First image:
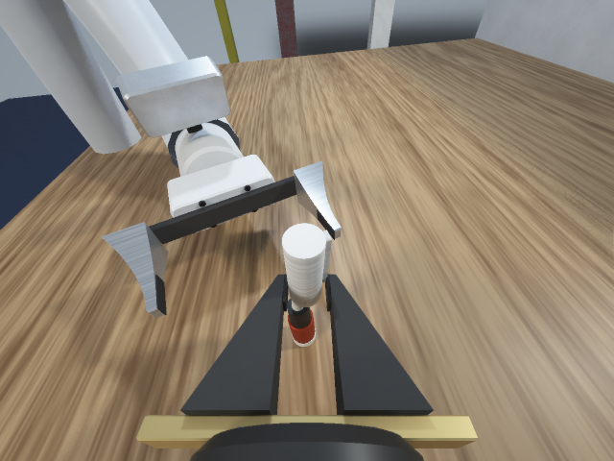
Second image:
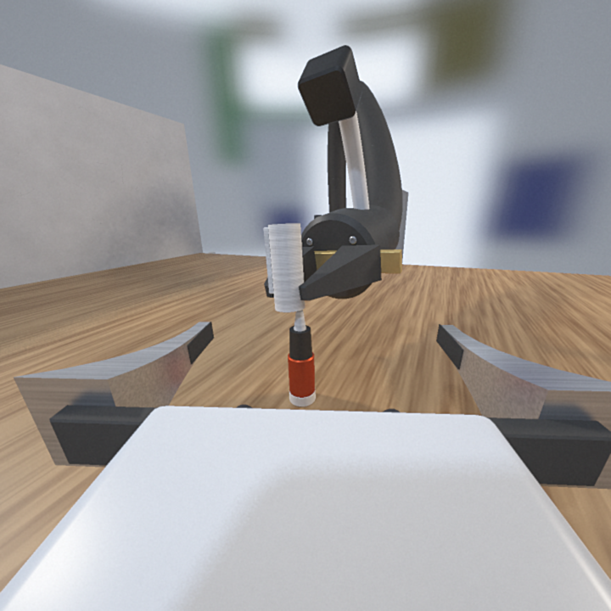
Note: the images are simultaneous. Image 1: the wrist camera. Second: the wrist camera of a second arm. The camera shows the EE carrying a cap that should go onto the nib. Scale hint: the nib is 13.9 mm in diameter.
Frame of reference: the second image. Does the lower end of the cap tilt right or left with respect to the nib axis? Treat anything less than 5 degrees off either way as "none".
none
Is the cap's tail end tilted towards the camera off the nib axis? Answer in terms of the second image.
No
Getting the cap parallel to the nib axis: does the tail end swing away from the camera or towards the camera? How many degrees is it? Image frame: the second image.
Towards, 4 degrees
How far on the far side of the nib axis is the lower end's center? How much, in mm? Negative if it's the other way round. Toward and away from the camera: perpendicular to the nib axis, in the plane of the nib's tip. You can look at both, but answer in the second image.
+1.6
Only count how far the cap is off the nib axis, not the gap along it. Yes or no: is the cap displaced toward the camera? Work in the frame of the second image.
No
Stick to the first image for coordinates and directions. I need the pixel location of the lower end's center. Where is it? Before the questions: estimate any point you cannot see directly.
(305, 292)
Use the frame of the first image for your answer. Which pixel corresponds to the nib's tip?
(295, 295)
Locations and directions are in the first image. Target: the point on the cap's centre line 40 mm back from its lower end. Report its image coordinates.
(304, 248)
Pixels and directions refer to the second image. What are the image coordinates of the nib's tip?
(299, 310)
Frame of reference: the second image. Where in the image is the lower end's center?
(290, 308)
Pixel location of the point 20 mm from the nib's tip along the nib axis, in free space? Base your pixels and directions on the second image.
(298, 275)
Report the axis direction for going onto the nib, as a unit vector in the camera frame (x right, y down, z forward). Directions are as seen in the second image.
[0.02, 0.94, 0.33]
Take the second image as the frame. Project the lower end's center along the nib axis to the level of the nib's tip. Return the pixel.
(290, 310)
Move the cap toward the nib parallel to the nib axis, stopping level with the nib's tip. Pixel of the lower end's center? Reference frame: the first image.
(305, 292)
